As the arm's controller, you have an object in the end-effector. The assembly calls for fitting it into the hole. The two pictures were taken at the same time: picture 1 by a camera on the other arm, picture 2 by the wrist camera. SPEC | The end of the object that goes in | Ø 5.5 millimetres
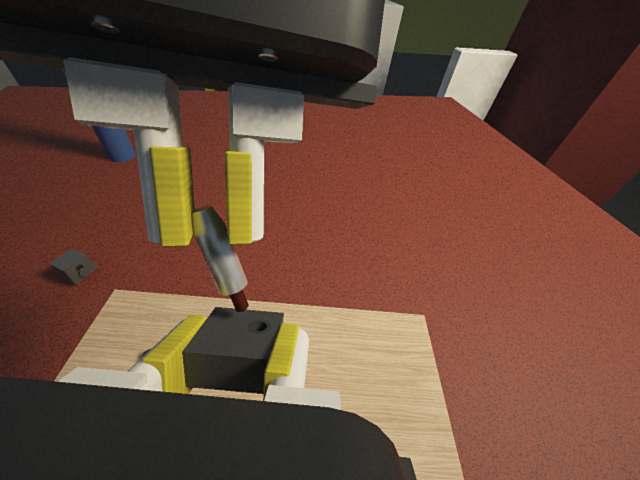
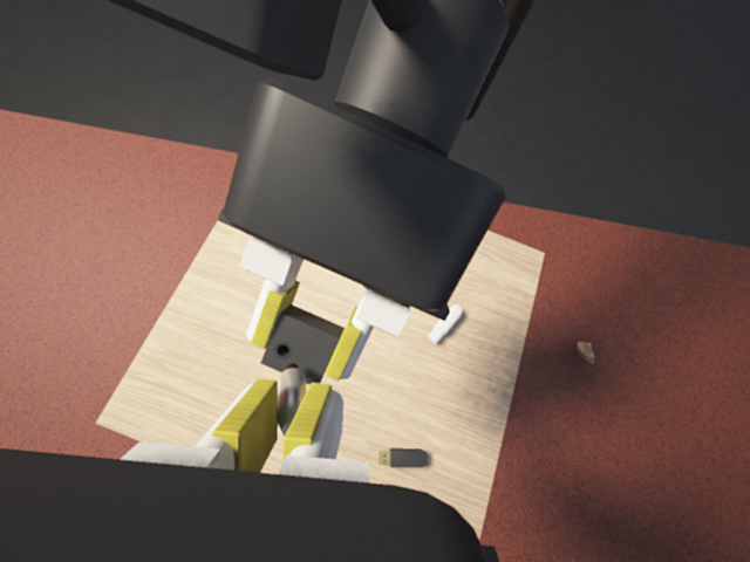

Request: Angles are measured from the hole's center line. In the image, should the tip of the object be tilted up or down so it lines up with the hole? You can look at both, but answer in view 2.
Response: down

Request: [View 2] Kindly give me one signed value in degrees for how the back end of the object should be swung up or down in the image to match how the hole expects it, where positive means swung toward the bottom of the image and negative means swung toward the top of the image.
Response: -2.1°

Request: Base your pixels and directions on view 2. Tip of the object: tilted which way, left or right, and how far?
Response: 17.7° to the left

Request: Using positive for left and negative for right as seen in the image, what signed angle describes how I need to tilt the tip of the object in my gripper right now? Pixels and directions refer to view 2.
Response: -17.7°

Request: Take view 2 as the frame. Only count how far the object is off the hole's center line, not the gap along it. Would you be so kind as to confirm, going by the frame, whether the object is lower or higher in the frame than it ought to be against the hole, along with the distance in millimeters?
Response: Lower, 6.1 mm

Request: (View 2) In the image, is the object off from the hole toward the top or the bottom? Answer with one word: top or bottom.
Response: bottom

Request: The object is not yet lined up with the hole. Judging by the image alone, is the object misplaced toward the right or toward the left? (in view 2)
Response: Toward the right

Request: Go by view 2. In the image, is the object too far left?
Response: No
